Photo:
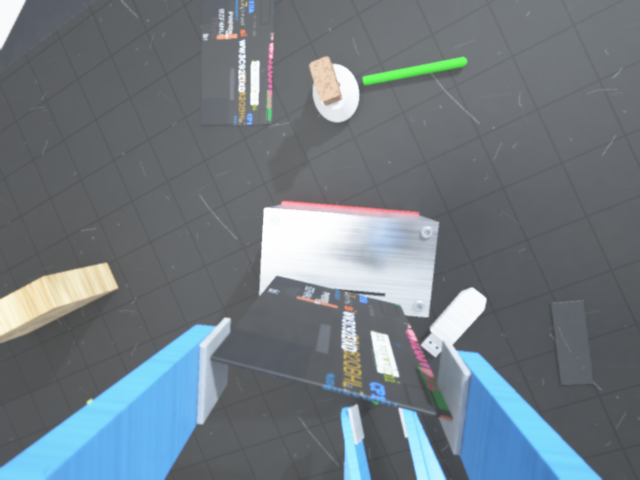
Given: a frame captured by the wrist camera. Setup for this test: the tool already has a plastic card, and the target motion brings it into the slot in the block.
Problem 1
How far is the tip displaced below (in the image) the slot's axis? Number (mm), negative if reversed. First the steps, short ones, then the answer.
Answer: Tip at [337, 290], slot at [331, 290]
Gap along the axis ≈ 36.7 mm
Pushed straight in, it lands at [339, 273]
Its miss has a component of 16.9 px up in the image
Scale that way ≈ 1.9 px/mm
Offset = 16.9 / 1.9 = 8.9 mm
=> -8.9
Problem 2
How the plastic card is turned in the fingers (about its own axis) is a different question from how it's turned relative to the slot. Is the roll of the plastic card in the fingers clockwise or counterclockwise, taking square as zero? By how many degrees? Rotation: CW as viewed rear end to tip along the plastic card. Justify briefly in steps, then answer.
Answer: Across its tip, its midline runs from [279, 276] to [396, 304]
Square in the fingers, that would run from [278, 285] to [398, 296]
So it's rolled about 8° clockwise
=> 8° clockwise
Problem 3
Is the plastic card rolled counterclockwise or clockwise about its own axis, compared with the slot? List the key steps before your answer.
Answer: Across its tip, its midline runs from [279, 276] to [396, 304]
Matched to the slot, that would run from [278, 285] to [398, 296]
So it's rolled about 8° clockwise
=> Clockwise
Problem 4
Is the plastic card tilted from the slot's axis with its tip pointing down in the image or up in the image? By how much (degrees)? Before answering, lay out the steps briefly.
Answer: Tip at [337, 290]
50 mm back along its center line: [334, 331]
If it were straight, that would be at [334, 330]
The difference has a component of 0.6 px down in the image
At about 3.19 px/mm, that's 0.6 / 3.19 = 0.2 mm
Its rear end leans asin(0.2 / 50) = 0° that way
=> 0°
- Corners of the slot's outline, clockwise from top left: [280, 283], [384, 293], [384, 296], [280, 287]
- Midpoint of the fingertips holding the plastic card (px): [331, 362]
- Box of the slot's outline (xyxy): [280, 283, 384, 296]
